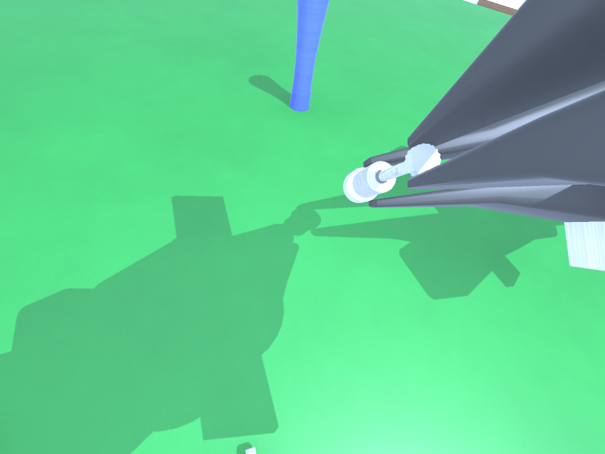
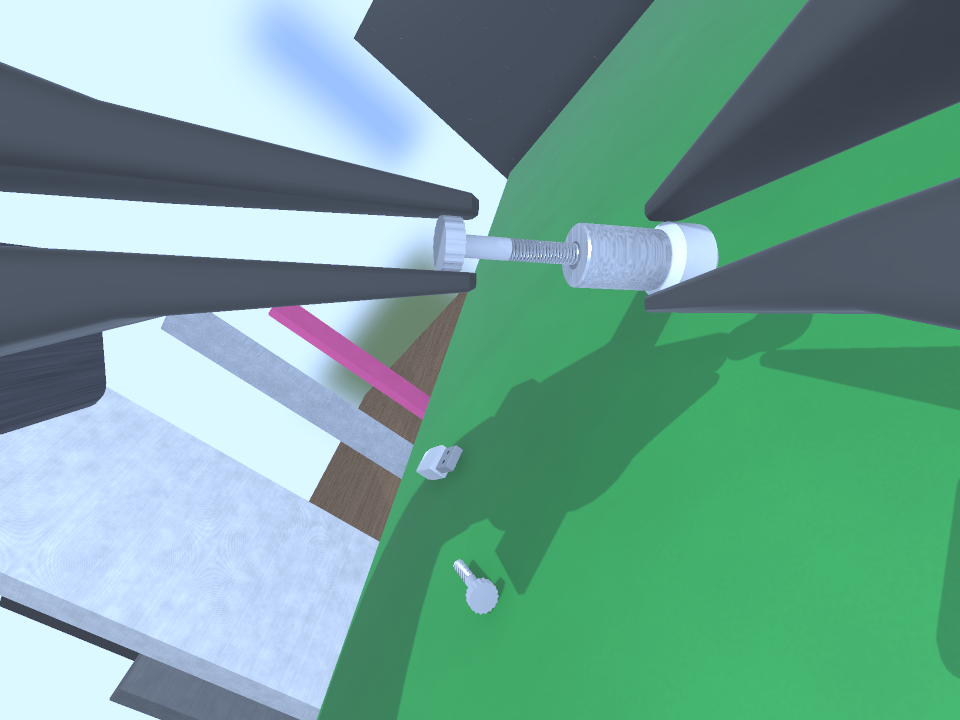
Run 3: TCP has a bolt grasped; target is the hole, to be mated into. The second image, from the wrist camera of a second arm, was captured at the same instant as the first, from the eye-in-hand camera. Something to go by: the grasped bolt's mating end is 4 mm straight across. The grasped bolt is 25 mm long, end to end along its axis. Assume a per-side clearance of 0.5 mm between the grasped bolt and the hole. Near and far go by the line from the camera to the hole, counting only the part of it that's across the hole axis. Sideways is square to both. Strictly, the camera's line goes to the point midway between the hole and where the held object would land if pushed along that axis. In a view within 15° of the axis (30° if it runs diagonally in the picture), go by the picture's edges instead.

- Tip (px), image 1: [383, 176]
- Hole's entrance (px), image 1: [381, 176]
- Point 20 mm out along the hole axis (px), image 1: [409, 164]
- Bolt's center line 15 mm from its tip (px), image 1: [406, 167]
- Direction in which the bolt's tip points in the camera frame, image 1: [-0.21, 0.01, 0.98]
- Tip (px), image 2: [574, 254]
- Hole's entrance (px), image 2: [574, 255]
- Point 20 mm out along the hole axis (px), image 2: [468, 248]
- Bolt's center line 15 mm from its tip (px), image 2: [496, 248]
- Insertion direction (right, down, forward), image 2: [0.97, 0.00, 0.25]
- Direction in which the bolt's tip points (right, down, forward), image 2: [0.95, -0.01, 0.31]
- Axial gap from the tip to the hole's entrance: 0.3 mm
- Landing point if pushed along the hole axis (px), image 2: [575, 254]
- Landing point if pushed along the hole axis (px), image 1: [383, 176]
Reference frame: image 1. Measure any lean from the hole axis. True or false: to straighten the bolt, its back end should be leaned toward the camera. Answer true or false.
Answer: true
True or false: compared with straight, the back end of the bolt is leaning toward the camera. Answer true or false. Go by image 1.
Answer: false
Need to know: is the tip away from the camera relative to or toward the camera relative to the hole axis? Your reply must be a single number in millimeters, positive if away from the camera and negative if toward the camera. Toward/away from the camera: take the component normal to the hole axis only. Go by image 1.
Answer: 0.5
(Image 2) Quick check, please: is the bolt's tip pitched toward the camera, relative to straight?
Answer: No
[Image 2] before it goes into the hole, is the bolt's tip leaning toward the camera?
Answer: no
